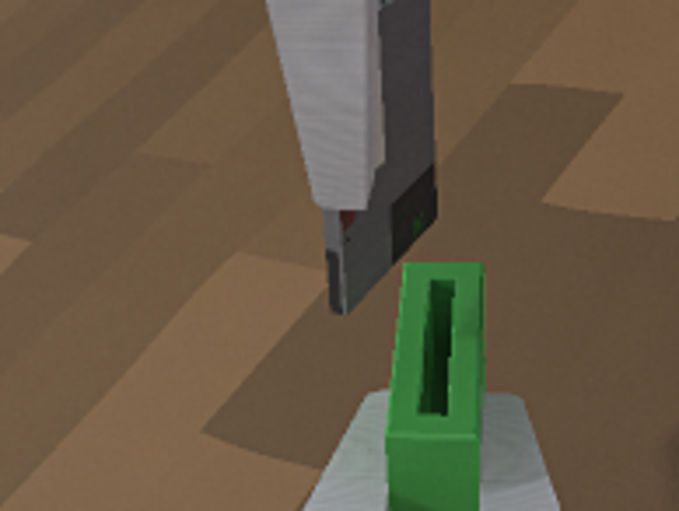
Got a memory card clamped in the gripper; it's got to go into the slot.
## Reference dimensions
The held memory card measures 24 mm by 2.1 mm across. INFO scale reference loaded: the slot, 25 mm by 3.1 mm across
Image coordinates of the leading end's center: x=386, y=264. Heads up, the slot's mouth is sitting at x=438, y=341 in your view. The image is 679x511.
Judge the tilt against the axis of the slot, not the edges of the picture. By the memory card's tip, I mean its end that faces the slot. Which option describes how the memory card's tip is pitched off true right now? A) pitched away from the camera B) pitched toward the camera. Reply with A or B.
B
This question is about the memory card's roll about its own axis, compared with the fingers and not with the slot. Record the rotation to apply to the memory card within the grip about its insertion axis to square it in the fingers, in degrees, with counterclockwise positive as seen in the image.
+17°
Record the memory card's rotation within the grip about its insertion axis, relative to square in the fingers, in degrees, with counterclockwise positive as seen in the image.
-17°
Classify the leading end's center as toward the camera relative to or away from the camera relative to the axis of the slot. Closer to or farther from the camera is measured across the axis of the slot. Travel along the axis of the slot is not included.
away
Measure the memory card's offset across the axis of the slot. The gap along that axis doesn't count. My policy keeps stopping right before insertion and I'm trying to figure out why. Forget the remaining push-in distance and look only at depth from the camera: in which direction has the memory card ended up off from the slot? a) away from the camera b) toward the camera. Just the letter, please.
a
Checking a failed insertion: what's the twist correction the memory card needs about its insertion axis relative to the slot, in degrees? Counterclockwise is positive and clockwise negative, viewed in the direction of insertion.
22°
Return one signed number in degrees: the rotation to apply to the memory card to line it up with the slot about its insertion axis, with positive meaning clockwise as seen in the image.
-22
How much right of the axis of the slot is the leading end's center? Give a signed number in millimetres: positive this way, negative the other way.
-5.5
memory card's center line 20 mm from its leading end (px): x=378, y=108
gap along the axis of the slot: 7.4 mm
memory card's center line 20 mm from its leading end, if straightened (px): x=378, y=116
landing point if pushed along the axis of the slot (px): x=389, y=313
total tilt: 5°
